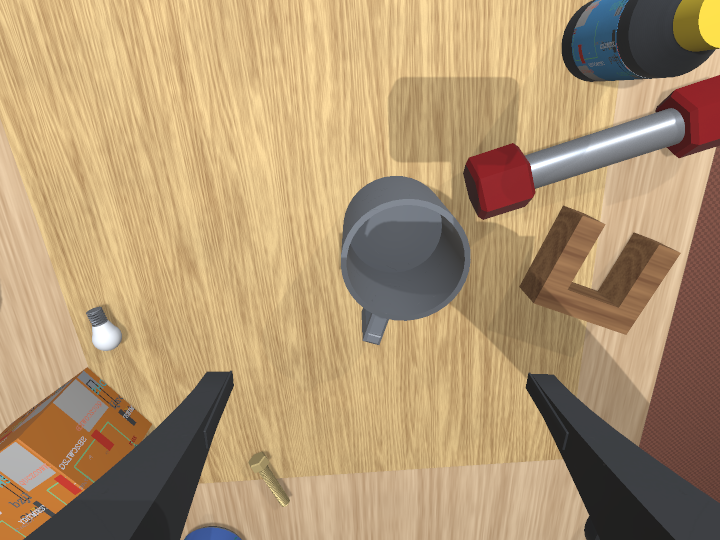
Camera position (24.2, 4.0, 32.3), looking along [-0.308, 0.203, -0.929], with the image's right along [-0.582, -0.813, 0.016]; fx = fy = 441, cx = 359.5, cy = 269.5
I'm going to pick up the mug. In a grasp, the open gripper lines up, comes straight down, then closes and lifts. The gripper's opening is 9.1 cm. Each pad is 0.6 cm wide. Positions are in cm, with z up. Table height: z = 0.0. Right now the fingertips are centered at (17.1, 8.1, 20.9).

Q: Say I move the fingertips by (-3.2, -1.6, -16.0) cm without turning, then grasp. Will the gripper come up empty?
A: Yes
